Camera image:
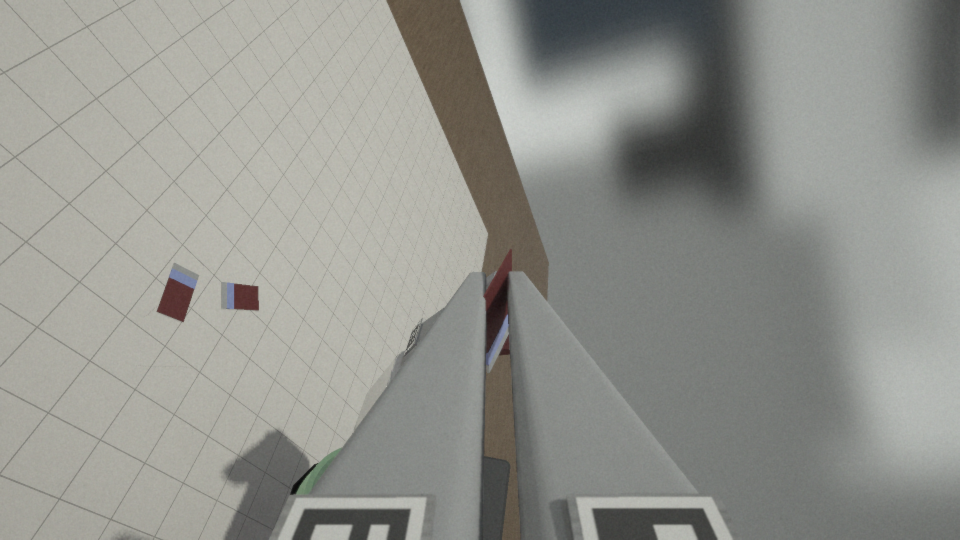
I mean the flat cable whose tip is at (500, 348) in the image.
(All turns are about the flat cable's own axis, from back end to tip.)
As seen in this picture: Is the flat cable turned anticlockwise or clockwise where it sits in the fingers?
clockwise

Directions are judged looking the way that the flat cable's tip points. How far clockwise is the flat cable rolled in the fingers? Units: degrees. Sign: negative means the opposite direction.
+23

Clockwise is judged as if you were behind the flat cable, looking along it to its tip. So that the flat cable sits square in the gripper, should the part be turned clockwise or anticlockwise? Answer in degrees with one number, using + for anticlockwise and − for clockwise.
+23
